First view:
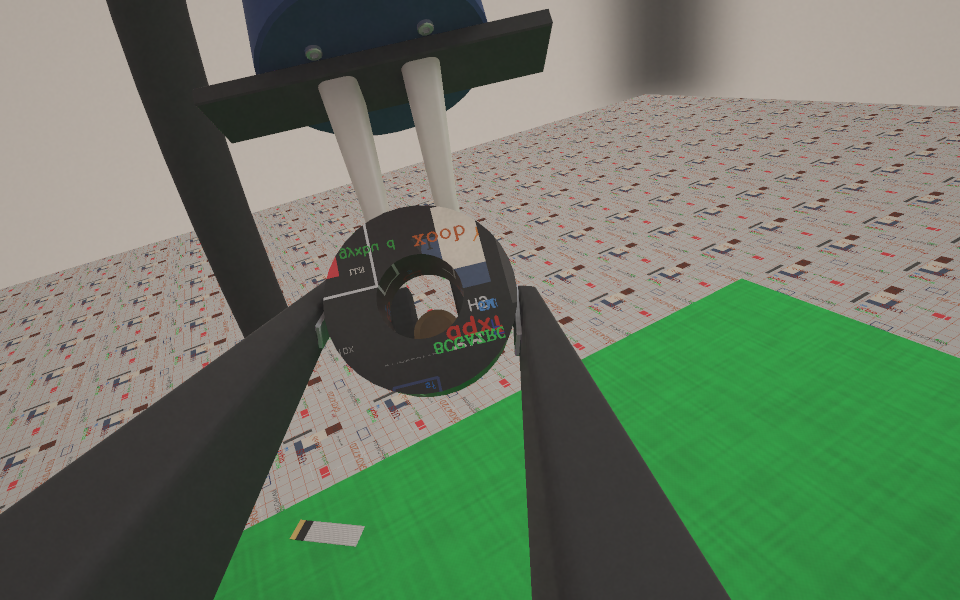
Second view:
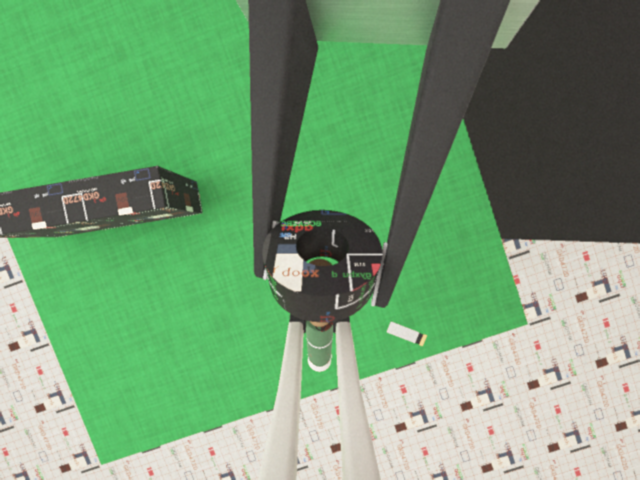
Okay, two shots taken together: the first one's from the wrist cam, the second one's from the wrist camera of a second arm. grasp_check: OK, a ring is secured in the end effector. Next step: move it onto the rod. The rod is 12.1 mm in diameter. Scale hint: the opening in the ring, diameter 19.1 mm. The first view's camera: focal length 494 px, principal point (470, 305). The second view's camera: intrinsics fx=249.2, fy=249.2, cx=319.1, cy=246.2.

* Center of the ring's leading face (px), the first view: (428, 311)
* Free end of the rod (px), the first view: (437, 331)
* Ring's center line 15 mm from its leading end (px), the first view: (420, 297)
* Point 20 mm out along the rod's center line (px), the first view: (428, 315)
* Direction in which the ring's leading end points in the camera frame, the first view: [0.02, 0.22, 0.98]
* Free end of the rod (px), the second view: (319, 266)
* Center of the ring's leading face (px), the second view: (322, 274)
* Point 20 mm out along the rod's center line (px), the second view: (319, 230)
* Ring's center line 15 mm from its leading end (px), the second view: (322, 248)
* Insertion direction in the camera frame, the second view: [0.00, 0.70, 0.71]
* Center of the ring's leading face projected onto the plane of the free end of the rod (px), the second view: (322, 276)
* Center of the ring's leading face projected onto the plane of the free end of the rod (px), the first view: (428, 312)
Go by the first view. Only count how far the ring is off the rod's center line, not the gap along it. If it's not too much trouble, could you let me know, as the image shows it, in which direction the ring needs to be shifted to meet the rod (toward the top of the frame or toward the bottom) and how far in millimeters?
Toward the bottom of the frame, 4.9 mm
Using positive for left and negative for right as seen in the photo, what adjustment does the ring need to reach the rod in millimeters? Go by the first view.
-2.2 mm
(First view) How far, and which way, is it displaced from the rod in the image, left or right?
2.2 mm left
